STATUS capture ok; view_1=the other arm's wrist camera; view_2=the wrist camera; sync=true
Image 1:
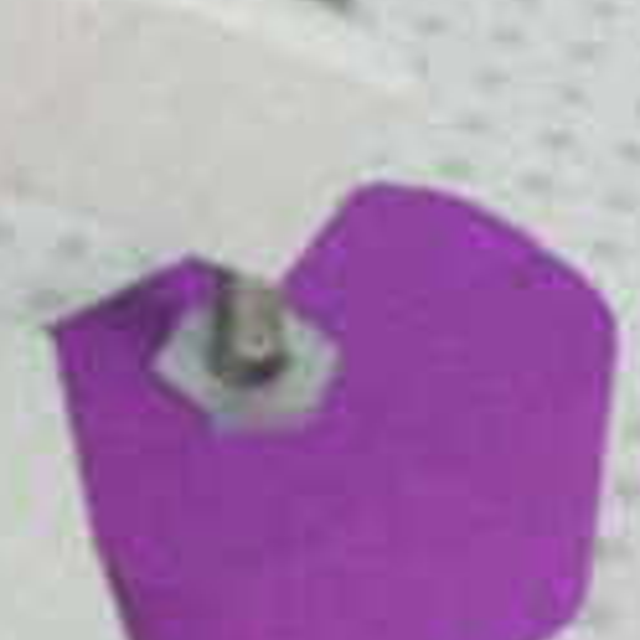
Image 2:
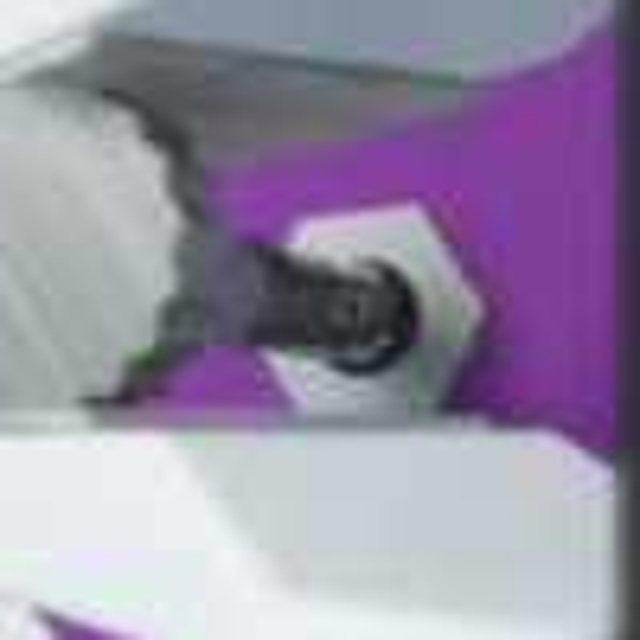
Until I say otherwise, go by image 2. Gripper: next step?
It's lined up and straight, so slide it straight in.
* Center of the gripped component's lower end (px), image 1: (245, 336)
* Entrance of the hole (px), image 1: (246, 358)
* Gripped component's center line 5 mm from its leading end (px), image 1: (247, 289)
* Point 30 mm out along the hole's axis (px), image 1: (255, 59)
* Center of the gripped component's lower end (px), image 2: (351, 315)
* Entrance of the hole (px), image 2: (362, 318)
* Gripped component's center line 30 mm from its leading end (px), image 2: (119, 269)
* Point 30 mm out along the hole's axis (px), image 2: (142, 276)
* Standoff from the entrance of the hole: 2 mm
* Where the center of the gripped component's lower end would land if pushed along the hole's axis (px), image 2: (364, 317)
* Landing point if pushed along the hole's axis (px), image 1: (245, 359)

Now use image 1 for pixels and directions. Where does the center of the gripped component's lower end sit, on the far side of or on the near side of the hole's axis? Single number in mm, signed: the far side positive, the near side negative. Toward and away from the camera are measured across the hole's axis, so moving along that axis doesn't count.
0
